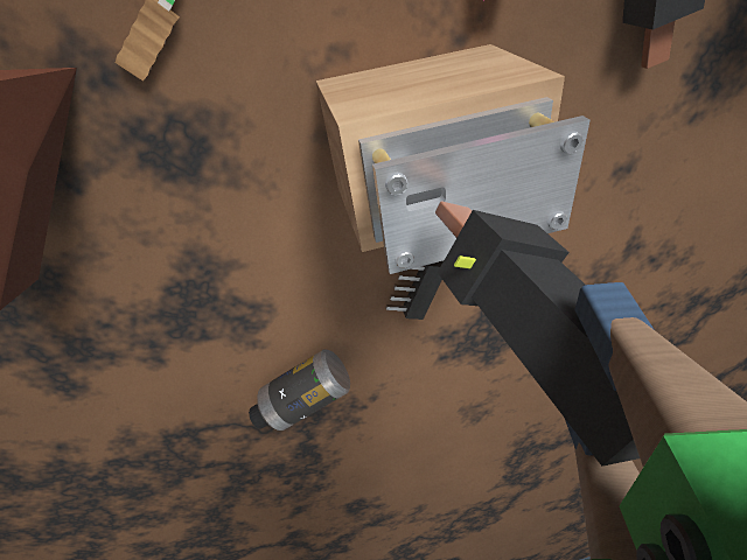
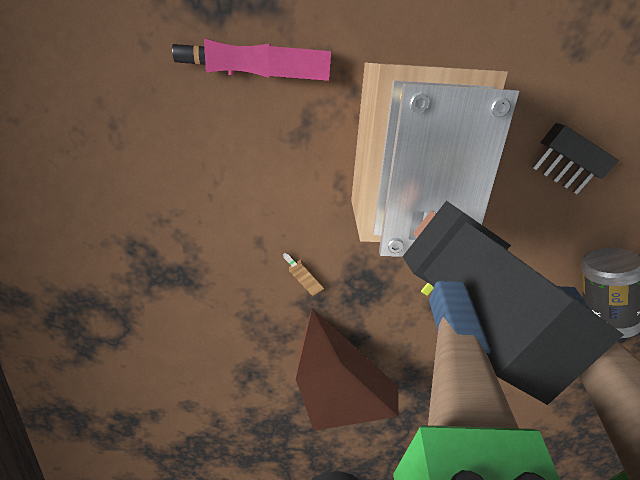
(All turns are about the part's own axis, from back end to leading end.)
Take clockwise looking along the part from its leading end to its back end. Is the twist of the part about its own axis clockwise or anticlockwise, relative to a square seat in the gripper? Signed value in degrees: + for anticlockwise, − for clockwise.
30

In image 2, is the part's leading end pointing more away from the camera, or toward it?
Away

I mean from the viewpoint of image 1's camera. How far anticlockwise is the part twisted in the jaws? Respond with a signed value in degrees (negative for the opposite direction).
-30

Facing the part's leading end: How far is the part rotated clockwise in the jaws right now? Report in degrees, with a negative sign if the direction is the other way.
-30
